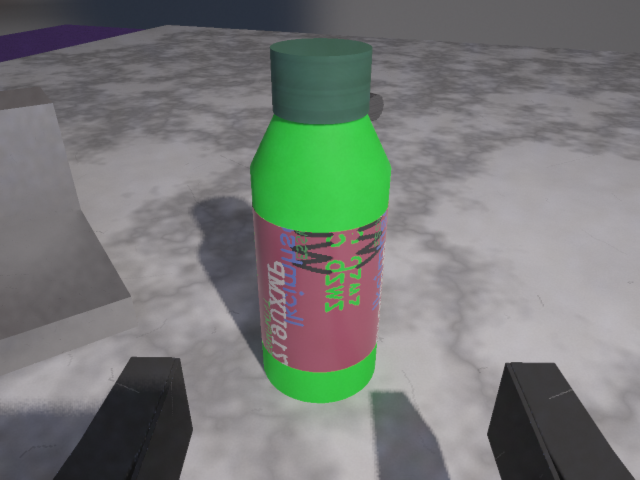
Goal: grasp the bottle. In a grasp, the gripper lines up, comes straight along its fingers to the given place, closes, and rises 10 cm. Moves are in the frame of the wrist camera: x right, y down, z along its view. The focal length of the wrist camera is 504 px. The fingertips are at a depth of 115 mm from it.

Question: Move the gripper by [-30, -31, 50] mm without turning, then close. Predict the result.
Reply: A finger hits the bottle on the way in.

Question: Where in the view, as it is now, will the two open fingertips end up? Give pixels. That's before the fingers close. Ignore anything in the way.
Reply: [136, 253] and [350, 255]

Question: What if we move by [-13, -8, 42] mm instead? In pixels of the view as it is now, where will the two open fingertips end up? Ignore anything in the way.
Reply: [180, 328] and [406, 331]

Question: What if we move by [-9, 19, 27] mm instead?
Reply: [180, 431] and [429, 435]

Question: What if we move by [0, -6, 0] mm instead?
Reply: [186, 370] and [495, 374]

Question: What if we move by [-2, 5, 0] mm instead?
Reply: [179, 416] and [487, 421]
